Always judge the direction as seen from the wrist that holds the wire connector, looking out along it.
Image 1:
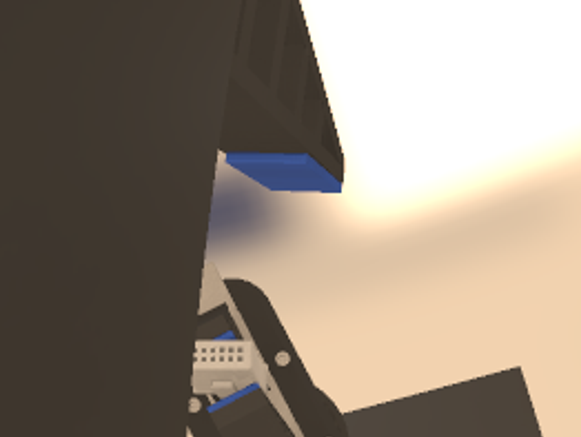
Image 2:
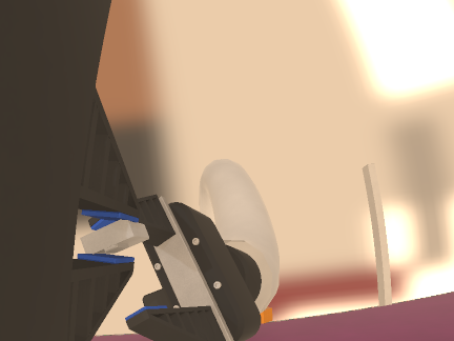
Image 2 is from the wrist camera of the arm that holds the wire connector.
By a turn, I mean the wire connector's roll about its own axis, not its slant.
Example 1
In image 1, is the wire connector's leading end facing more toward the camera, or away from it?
Toward
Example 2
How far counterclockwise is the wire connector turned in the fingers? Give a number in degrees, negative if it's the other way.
+28
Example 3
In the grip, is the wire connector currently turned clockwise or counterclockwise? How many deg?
28° counterclockwise
